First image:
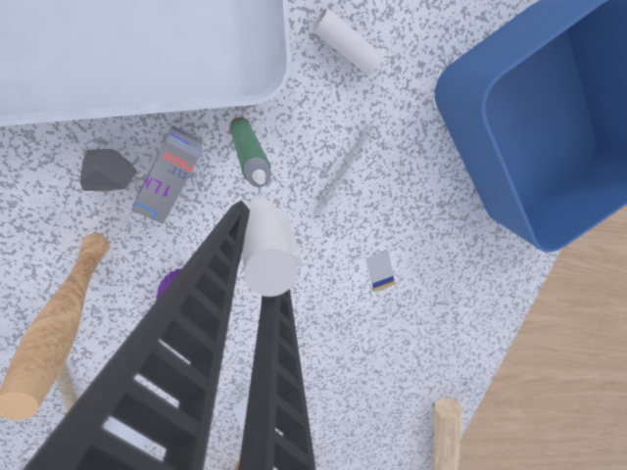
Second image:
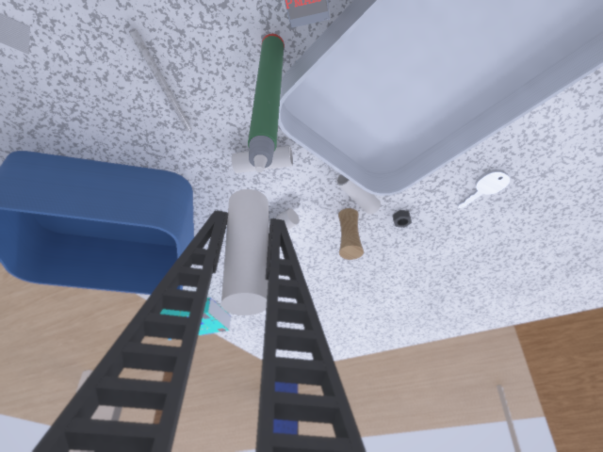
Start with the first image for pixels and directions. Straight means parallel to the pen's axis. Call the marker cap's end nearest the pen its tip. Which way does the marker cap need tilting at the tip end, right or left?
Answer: Left
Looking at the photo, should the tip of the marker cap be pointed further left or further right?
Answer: It should be pointed further left.
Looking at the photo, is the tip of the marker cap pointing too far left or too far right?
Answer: It's pointing too far right.
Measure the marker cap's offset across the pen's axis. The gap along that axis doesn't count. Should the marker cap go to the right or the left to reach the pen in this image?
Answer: The right
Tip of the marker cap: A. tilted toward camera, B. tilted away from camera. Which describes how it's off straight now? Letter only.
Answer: B
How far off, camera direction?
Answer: 5 mm too far from the camera.
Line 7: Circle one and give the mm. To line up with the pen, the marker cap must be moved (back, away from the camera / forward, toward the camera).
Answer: Forward, toward the camera, 5 mm
